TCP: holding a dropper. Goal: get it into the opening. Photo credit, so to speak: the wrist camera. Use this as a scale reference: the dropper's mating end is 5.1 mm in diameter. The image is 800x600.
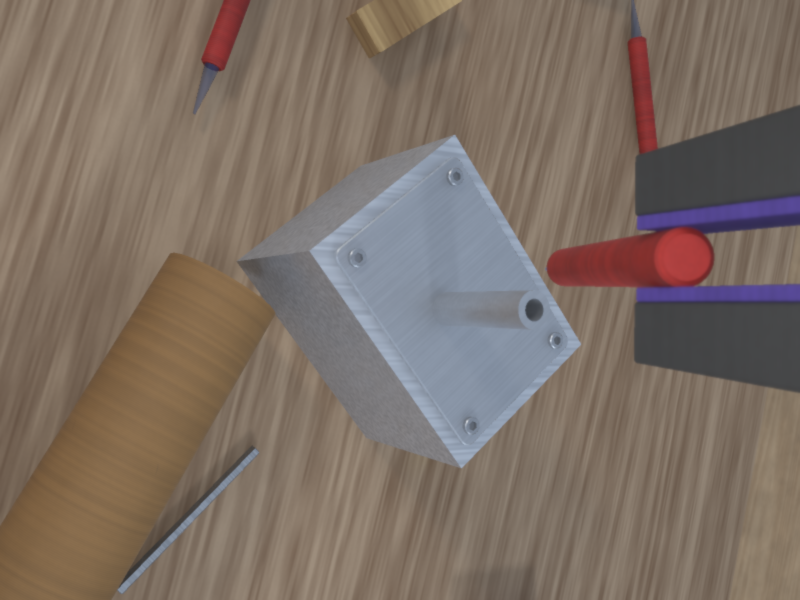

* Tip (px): x=547, y=268
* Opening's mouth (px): x=534, y=310
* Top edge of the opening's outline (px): x=534, y=298
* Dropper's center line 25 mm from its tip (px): x=571, y=266
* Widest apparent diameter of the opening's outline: 23 px
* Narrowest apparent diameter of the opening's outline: 18 px
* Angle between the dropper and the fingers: 27.1°
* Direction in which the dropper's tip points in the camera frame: [-0.03, -0.03, 1.00]
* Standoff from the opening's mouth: 11.9 mm
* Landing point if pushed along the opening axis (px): x=518, y=270
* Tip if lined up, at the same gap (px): x=563, y=310
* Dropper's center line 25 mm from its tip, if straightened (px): x=618, y=264
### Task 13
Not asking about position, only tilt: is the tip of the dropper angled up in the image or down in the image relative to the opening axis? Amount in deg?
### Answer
0.7° up
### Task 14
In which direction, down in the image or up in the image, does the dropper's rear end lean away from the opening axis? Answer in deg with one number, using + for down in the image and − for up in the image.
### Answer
0.7
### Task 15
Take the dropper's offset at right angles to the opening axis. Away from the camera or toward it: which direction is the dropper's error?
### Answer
Toward the camera.
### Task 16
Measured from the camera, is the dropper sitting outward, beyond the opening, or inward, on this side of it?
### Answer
Inward
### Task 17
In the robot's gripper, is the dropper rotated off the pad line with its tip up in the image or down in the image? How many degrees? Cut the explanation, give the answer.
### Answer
1.6° up
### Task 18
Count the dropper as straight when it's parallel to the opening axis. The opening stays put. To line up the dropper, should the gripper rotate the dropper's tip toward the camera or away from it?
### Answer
Rotate the tip 27.1° toward the camera.
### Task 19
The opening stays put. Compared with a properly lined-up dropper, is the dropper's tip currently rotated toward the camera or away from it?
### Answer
The tip is rotated 27.1° away from the camera.
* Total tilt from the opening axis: 27.1°
